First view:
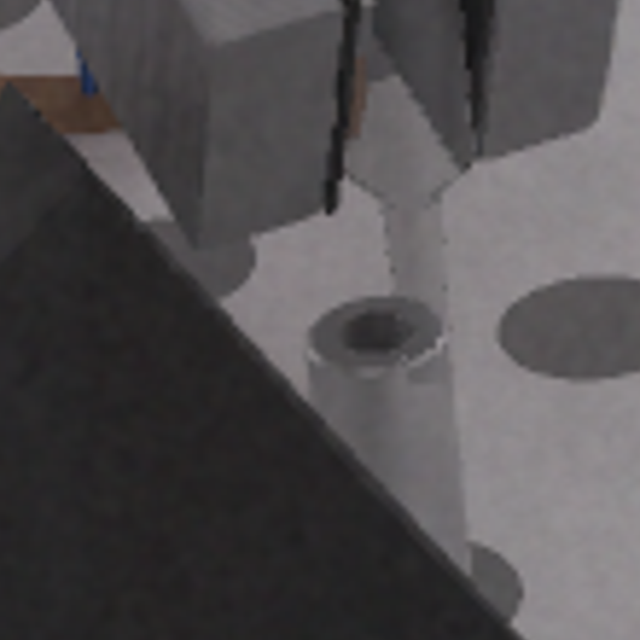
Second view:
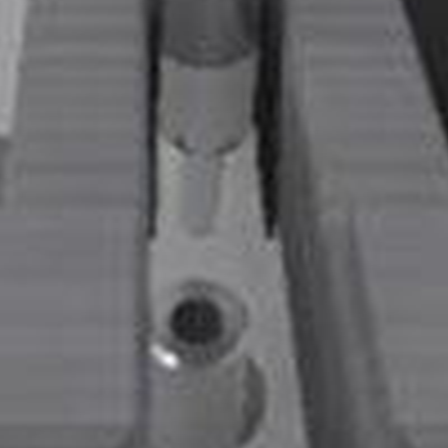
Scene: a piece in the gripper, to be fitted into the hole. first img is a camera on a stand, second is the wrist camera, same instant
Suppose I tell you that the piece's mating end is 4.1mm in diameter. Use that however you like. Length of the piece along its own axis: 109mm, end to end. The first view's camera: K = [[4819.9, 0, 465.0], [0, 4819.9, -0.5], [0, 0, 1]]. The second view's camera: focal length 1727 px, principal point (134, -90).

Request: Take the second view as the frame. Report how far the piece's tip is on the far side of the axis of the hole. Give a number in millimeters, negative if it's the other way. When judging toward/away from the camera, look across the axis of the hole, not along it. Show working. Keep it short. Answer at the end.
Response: The second view: tip at (198, 225), hole at (196, 321)
The first view: tip at (428, 371), hole at (376, 331)
Let g be the gap along the axis, d the offset away from the second view's camera, and s the offset to the right in the second view
s ≈ -0.3 mm
In the second view it looks 9.2 mm out along the axis: 0.53 g + 0.85 d = 9.2
In the first view it looks -3.1 mm out along the axis: 0.85 g - 0.51 d - 0.17 s = -3.1
Solving: g = 2.0 mm, d = 9.6 mm
So: 9.6

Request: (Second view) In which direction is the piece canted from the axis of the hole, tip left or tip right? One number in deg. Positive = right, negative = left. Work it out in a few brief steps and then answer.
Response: Tip at (198, 225)
30 mm back along its center line: (210, 22)
If it were straight, that would be at (208, 22)
The difference has a component of 1.6 px right
At about 11.57 px/mm, that's 1.6 / 11.57 = 0.1 mm
Its upper end leans asin(0.1 / 30) = 0° that way
So: 0

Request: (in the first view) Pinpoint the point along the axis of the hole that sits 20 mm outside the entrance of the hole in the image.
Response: (350, 85)

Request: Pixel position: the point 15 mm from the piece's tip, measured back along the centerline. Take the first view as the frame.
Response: (409, 183)

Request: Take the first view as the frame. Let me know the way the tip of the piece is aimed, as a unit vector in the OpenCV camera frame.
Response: [0.08, 0.87, 0.48]

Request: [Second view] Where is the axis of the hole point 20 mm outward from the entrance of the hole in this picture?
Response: (203, 196)

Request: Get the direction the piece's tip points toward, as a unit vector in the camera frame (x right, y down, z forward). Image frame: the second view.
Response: [-0.01, 0.71, 0.70]

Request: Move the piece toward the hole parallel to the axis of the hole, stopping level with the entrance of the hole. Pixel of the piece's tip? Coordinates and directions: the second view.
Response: (198, 237)

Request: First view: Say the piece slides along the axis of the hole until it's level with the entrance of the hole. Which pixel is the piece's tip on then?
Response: (431, 396)

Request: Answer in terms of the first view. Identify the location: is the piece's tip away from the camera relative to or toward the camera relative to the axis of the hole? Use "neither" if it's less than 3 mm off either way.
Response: toward
